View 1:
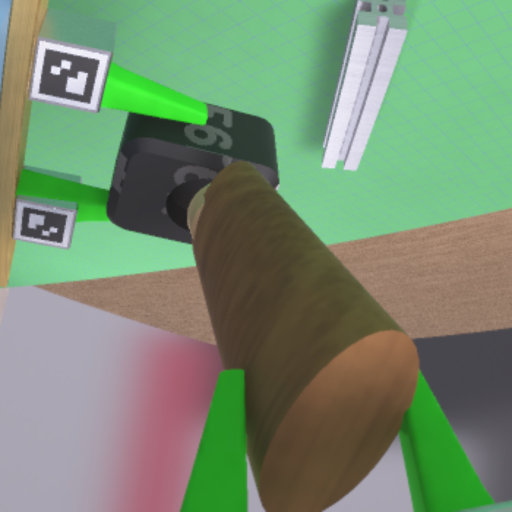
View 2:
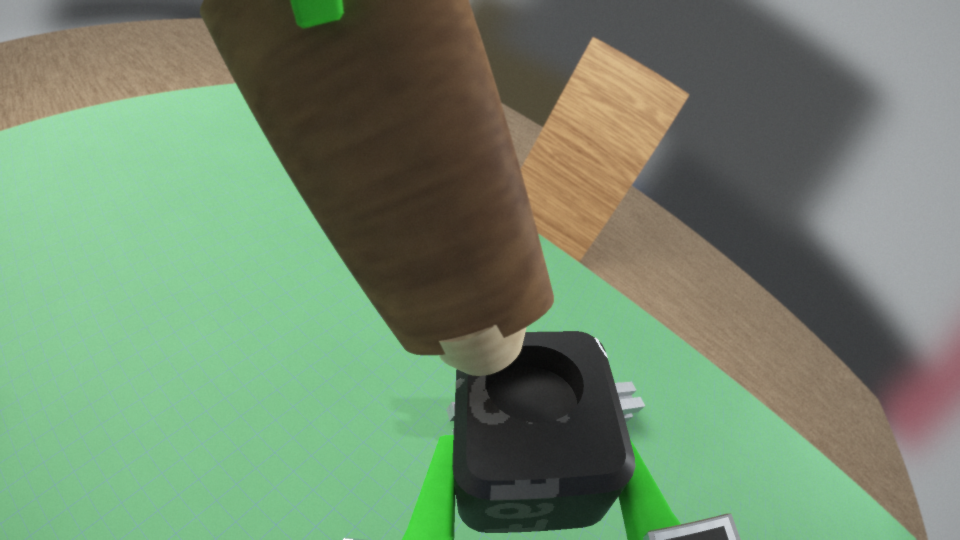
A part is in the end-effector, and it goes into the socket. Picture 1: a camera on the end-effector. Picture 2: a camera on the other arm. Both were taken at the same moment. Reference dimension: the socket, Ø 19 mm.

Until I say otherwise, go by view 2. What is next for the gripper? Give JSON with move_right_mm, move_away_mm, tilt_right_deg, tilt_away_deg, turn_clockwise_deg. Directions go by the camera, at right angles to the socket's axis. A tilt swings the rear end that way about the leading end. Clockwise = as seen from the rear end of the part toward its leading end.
{"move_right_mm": 8.8, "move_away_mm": -0.2, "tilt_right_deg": 22, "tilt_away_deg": -4, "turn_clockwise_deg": 0}
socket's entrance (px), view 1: [204, 207]
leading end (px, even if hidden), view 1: [220, 205]
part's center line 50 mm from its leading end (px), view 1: [288, 344]
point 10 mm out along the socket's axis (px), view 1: [203, 237]
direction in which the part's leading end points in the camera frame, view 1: [-0.23, -0.31, 0.92]
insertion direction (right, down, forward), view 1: [-0.01, -0.60, 0.80]
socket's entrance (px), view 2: [534, 381]
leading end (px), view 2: [489, 350]
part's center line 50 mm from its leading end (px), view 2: [360, 75]
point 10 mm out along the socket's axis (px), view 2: [540, 345]
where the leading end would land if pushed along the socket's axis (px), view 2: [489, 376]
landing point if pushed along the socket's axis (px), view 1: [220, 183]
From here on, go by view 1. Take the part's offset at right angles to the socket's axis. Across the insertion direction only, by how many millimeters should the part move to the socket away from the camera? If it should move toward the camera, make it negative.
+8.0 mm
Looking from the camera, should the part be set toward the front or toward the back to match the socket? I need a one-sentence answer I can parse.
It should be set toward the back.
